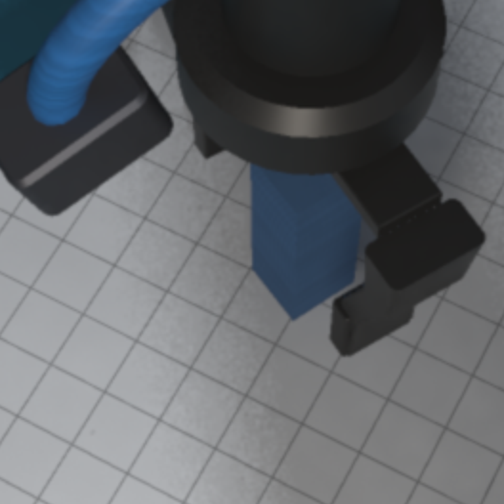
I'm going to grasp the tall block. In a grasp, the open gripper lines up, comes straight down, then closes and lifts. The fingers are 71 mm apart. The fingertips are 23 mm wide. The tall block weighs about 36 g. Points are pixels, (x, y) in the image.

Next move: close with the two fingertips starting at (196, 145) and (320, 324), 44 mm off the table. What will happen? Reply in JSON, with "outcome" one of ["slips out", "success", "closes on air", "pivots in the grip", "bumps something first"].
{"outcome": "success"}
